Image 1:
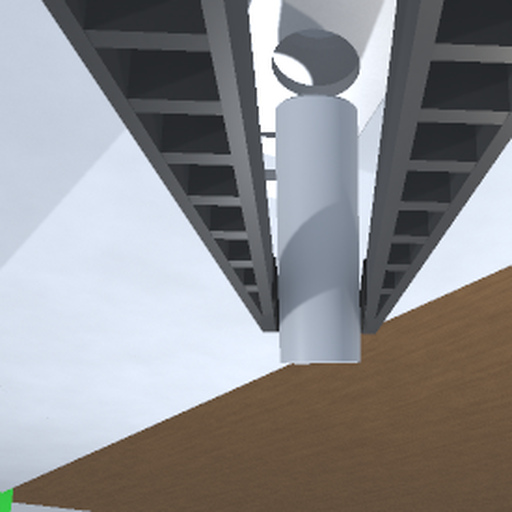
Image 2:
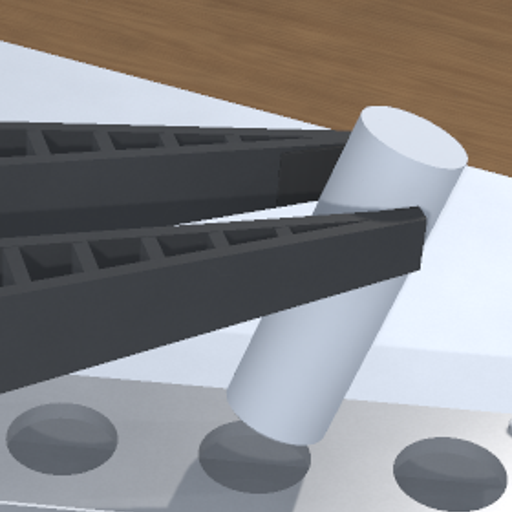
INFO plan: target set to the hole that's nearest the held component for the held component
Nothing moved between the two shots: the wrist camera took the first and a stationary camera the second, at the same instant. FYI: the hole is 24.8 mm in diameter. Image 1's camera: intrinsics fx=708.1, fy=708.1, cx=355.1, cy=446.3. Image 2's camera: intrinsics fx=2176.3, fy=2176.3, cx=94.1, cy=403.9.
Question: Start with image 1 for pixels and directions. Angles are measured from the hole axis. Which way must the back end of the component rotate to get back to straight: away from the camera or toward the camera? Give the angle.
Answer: Toward the camera, 21°

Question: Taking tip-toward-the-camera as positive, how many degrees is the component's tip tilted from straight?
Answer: 21 degrees

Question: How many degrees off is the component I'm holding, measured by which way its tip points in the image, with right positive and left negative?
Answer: -2°

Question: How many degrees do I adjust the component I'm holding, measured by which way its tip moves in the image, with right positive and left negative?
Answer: 2°

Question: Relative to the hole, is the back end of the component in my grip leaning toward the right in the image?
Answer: Yes

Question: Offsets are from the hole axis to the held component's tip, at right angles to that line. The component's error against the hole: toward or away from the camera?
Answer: Away

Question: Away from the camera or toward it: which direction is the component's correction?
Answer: Toward the camera.
